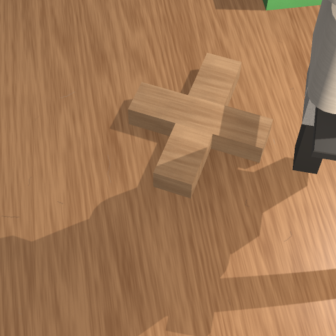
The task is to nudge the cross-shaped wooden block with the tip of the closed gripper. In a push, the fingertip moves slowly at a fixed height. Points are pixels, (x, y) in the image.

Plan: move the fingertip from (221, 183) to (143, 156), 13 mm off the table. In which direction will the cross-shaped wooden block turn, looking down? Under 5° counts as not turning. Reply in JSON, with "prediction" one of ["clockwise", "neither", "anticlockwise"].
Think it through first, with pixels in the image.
In the image, it goes mostly left.
The center of mass is at (199, 121).
The push's line passes below the center of mass.
Pushing left, below the center of mass, turns it clockwise.
Answer: {"prediction": "clockwise"}
